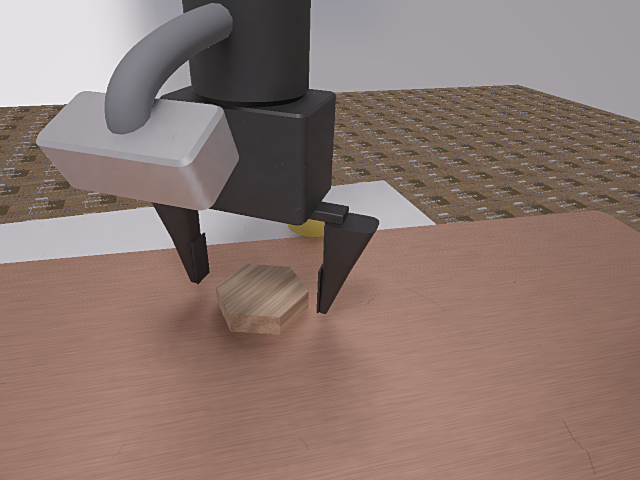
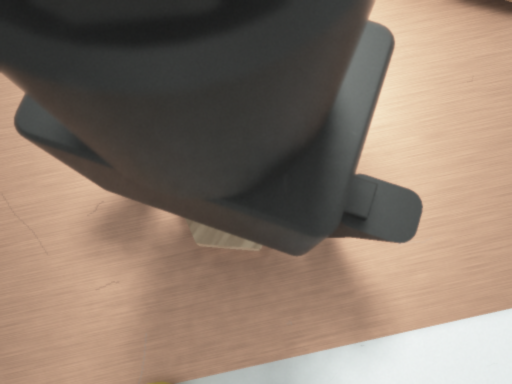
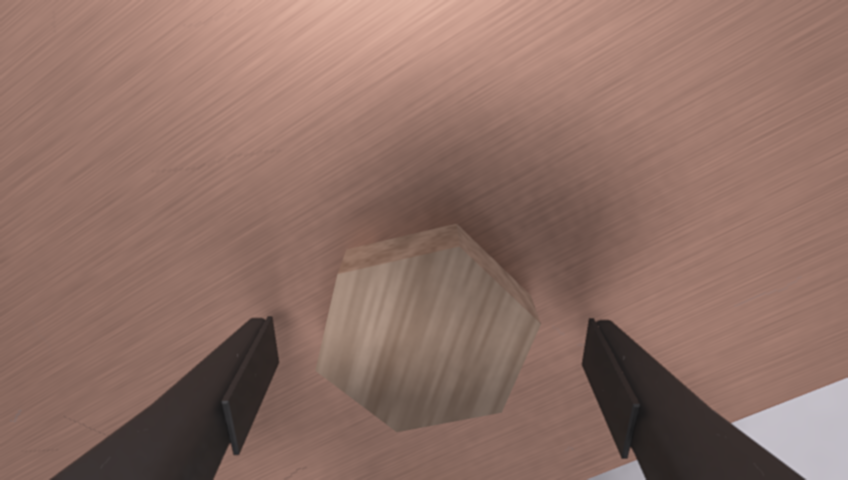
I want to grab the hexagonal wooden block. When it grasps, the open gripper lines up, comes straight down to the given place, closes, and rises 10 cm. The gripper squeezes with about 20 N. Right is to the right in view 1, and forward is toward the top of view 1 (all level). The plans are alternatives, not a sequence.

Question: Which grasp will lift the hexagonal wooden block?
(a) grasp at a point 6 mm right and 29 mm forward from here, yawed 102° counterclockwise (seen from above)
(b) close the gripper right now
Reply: (b)
